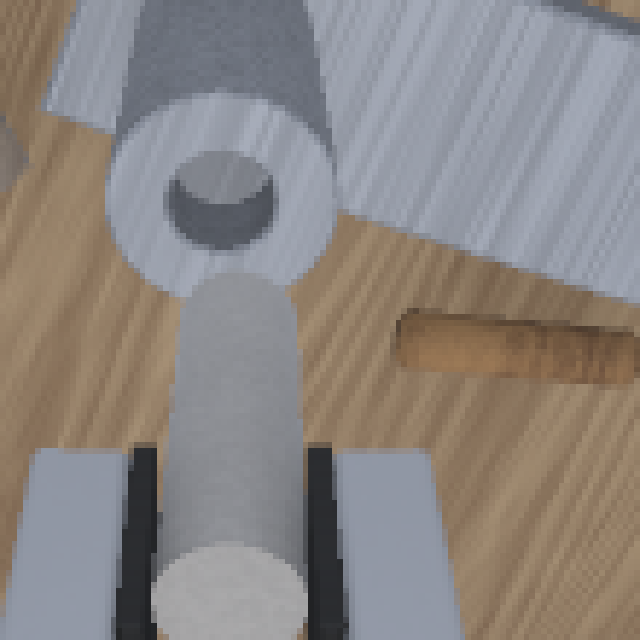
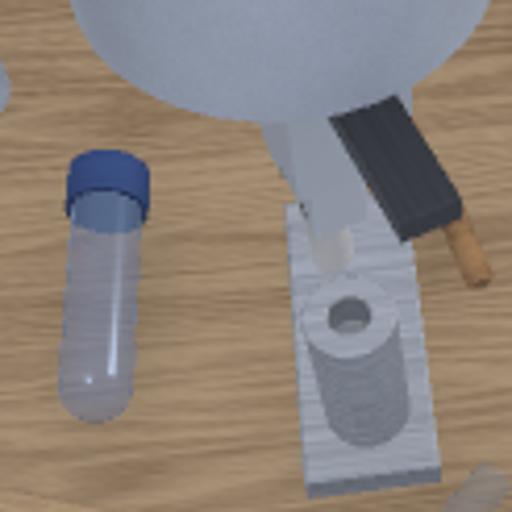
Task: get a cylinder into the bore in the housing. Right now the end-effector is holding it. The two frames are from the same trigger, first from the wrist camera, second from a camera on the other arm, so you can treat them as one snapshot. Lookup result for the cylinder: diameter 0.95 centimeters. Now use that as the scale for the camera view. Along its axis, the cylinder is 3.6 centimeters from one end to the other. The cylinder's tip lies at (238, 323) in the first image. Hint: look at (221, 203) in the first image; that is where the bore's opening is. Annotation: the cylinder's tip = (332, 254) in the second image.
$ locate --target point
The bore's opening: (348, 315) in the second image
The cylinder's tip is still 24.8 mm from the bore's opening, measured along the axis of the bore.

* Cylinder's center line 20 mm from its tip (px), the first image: (234, 460)
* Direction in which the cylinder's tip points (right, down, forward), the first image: [0.02, -0.25, 0.97]
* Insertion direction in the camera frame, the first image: [0.00, -0.25, 0.97]
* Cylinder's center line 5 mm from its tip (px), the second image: (330, 242)
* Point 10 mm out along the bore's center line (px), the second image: (344, 293)
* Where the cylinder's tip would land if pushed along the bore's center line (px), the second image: (344, 311)
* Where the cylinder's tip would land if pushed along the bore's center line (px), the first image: (237, 198)
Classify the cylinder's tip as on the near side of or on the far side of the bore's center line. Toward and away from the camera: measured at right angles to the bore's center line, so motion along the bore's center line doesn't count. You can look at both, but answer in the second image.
Far side
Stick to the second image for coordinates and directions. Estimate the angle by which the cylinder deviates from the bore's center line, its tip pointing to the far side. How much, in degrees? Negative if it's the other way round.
1
